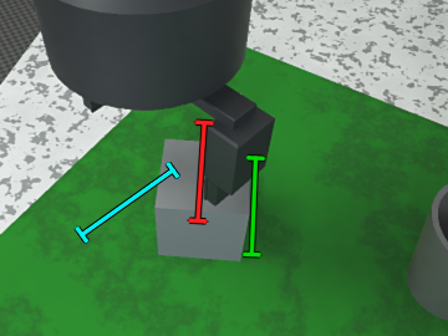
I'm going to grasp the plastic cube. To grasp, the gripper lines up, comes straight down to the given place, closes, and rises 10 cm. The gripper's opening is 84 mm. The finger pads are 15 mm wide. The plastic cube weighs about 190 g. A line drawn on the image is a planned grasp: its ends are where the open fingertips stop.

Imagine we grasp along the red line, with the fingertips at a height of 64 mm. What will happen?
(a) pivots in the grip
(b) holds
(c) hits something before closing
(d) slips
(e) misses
e
